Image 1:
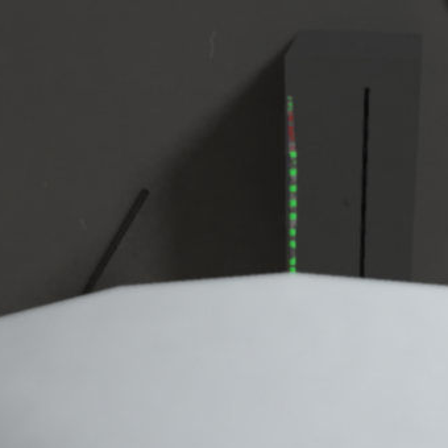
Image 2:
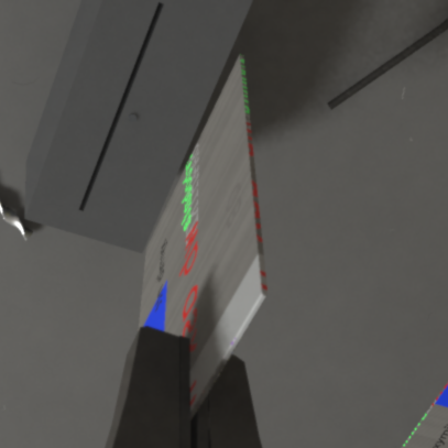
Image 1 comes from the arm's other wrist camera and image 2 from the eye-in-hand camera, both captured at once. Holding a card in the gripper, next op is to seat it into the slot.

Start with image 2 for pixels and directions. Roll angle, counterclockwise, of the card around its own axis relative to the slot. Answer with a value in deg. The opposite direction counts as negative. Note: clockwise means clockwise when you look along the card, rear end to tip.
0
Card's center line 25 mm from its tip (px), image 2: (189, 215)
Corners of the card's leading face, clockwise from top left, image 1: (287, 102), (291, 102), (291, 318), (287, 318)
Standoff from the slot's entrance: 14.0 mm
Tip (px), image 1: (289, 214)
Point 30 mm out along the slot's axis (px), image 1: (356, 242)
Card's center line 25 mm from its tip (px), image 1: (290, 238)
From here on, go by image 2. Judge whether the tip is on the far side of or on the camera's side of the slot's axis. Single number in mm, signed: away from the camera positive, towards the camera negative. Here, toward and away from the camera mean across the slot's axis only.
+10.4
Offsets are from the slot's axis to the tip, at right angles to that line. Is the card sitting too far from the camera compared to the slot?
Yes
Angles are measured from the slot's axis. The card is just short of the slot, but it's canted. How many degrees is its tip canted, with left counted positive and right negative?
-10°
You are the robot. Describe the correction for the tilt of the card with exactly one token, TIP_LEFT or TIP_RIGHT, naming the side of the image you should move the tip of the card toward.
TIP_LEFT
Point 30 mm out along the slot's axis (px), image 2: (130, 163)
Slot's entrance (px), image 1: (363, 199)
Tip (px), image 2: (191, 159)
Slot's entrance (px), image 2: (118, 113)
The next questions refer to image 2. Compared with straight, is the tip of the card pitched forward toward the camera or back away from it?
The tip is pitched forward toward the camera.
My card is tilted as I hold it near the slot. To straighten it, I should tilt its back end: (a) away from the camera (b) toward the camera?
b
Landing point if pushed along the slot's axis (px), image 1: (296, 195)
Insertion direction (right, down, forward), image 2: [-0.15, -0.53, 0.83]
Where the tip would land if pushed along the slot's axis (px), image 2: (182, 136)
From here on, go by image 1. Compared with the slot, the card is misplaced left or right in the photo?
Left
